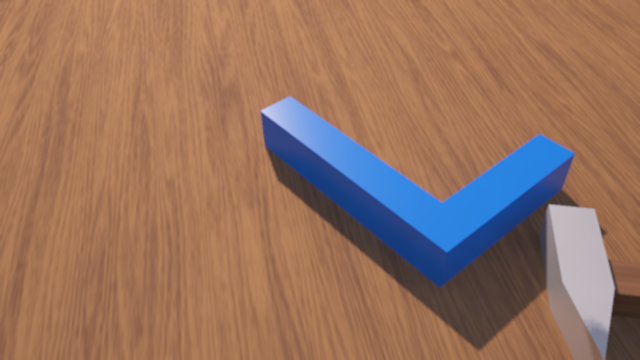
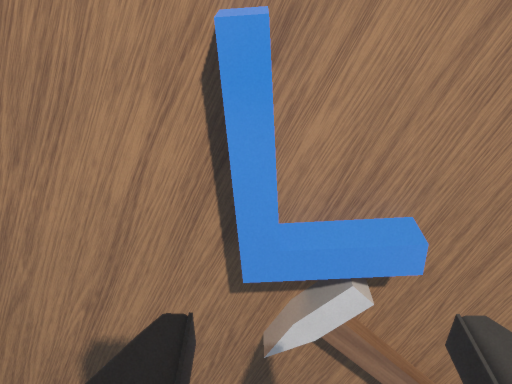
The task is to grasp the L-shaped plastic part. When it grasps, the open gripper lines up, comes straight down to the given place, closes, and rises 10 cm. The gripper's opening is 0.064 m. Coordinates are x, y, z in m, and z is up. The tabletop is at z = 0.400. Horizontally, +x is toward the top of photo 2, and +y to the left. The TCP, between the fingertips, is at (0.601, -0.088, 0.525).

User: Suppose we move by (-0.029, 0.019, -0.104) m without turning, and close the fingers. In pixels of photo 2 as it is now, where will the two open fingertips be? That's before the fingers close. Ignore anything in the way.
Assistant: (189, 203) and (315, 204)

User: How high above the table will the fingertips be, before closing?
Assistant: 0.021 m

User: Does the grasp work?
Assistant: Yes.

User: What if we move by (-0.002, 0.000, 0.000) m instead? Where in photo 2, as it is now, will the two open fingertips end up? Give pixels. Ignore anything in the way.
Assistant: (195, 333) and (447, 335)
